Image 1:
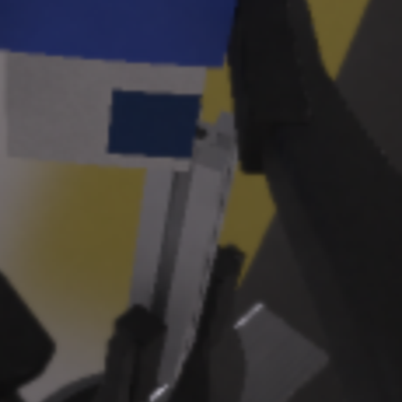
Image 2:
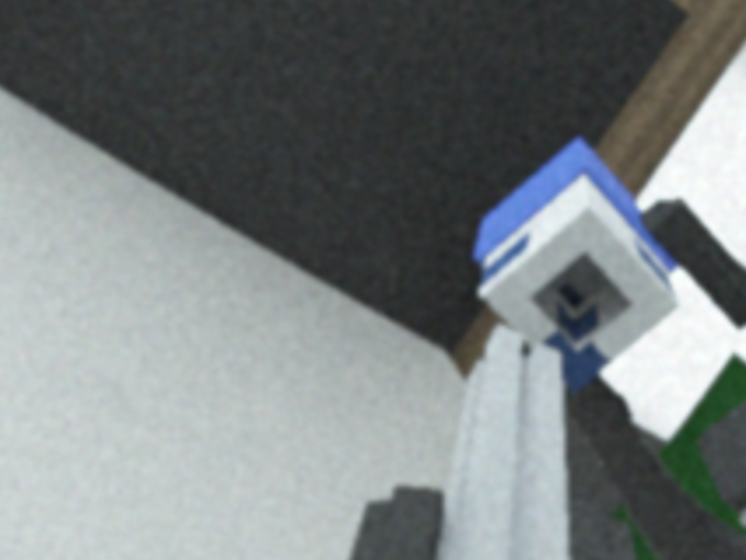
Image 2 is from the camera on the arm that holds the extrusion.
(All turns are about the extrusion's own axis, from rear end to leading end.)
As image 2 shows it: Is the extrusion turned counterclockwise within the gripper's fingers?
no
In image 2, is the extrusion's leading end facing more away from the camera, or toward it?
away
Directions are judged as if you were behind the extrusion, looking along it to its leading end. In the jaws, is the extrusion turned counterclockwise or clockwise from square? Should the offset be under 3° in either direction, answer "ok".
clockwise
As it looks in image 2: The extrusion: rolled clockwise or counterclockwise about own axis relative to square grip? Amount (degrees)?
22° clockwise
